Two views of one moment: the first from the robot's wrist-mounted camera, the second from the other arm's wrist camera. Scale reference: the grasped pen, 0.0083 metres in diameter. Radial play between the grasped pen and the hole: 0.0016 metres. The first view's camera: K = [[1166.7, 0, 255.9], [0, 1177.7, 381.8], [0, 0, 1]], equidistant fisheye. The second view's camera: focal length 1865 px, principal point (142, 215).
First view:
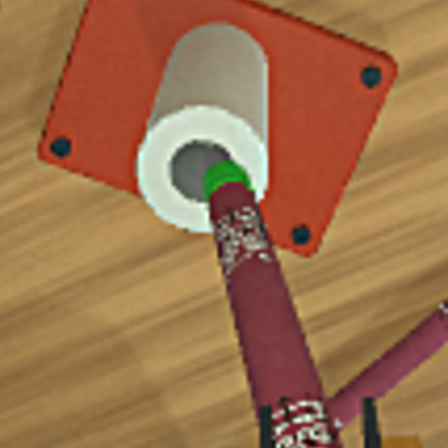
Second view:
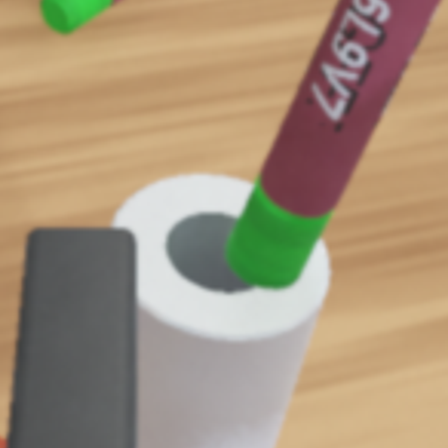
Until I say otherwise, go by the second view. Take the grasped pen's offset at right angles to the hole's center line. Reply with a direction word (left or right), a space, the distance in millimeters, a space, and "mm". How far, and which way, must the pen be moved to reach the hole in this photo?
left 4 mm
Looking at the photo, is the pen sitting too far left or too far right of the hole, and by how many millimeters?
Too far right, 4 mm
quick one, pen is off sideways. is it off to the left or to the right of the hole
to the right
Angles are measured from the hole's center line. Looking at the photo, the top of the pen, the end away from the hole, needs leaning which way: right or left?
left
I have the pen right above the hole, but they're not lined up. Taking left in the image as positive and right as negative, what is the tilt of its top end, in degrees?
-7°
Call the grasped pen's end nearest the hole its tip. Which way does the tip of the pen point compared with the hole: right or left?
Left
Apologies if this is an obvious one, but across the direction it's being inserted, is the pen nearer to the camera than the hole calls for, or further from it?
nearer
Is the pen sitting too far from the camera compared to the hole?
No
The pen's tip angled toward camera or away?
toward
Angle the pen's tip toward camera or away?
away
